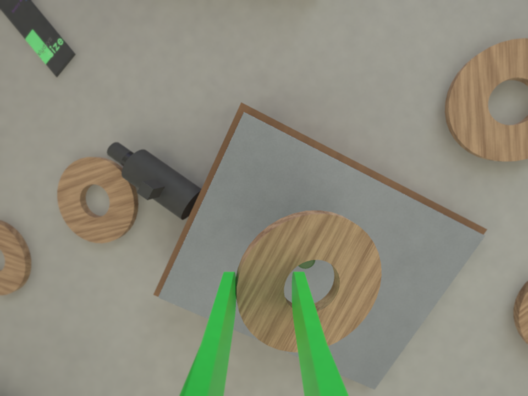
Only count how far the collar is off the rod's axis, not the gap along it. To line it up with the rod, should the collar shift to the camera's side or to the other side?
the camera's side

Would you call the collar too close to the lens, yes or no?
No

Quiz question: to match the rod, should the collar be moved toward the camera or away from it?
Toward it

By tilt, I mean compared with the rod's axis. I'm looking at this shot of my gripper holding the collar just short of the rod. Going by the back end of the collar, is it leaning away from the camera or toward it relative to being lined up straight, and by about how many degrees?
Away from the camera, 3.5°

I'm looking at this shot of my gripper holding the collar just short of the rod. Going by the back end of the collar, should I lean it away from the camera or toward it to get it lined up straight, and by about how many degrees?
Toward the camera, 3.5°

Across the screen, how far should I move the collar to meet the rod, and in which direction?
1.2 mm to the right

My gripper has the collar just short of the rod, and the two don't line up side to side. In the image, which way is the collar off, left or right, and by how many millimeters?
Left, 1.2 mm

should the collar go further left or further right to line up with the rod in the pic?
further right

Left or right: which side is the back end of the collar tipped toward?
Right
